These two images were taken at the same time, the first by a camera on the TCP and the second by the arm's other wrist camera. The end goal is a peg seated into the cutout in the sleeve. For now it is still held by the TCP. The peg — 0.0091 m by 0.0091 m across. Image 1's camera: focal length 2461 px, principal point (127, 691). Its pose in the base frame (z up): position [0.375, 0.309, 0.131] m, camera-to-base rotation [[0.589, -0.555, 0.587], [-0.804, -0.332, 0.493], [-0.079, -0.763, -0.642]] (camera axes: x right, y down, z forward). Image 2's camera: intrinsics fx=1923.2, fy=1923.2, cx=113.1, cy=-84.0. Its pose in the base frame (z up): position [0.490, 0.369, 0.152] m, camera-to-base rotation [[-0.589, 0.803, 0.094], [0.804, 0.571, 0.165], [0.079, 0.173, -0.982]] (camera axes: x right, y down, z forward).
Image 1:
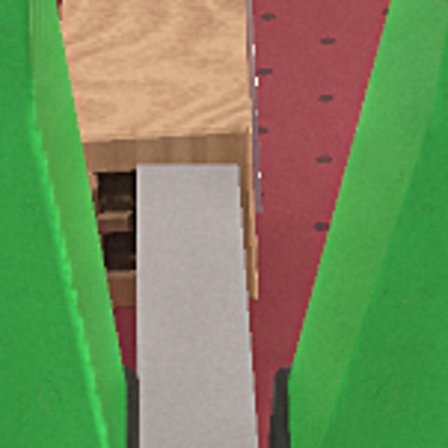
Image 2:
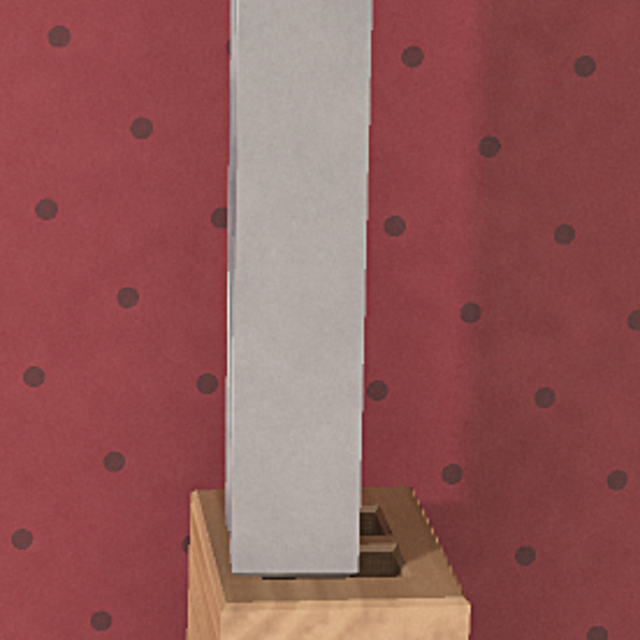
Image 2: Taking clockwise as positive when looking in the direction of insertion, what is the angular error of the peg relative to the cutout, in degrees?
5°
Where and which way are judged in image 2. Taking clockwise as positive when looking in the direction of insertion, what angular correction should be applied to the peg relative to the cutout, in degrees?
-5°
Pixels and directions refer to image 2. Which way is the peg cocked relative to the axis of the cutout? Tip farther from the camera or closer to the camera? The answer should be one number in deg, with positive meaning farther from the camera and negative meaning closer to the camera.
0
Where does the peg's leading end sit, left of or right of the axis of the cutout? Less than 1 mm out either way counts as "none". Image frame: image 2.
Left
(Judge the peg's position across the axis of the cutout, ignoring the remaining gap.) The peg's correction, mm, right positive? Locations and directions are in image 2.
2.5 mm
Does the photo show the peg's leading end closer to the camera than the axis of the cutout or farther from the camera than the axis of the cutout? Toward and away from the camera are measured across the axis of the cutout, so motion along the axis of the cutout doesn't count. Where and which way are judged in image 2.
Closer
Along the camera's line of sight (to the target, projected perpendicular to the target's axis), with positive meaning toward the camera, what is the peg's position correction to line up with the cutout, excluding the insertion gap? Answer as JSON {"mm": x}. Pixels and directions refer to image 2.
{"mm": -2.1}
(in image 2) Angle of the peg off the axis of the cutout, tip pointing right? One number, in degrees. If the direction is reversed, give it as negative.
+1
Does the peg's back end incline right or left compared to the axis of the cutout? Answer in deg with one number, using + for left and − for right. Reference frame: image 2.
+1
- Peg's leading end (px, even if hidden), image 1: (186, 206)
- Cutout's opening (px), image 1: (156, 222)
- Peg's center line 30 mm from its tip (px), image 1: (193, 387)
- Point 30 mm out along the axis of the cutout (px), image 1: (152, 405)
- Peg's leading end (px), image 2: (289, 549)
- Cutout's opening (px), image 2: (323, 540)
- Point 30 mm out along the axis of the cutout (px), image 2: (338, 156)
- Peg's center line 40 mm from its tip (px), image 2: (298, 24)
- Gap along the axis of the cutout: 0.2 mm
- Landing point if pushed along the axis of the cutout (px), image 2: (289, 552)
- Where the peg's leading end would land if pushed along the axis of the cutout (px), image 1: (186, 205)
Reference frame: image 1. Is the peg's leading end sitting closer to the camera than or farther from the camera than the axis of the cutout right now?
Closer
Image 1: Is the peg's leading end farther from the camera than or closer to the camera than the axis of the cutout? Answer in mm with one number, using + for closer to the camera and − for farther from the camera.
+1.8
